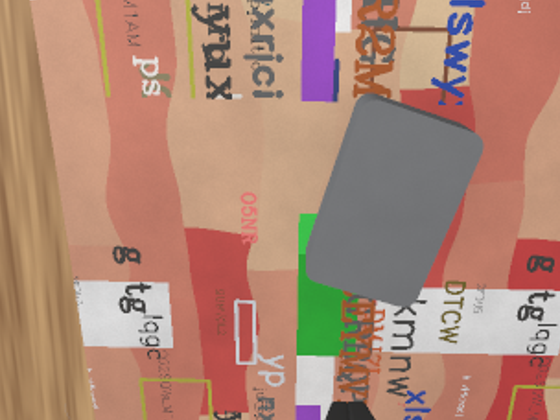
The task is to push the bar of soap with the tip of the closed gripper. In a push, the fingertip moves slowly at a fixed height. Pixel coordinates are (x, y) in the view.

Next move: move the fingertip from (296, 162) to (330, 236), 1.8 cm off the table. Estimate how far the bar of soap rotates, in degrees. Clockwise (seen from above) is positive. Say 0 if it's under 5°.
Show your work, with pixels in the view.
In the view, it goes mostly down.
The center of mass is at (387, 203). Projected to the push's height, it's at (389, 208).
The push's line passes left of the center of mass.
Pushing down, left of the center of mass, turns it counterclockwise.
Answer: -16
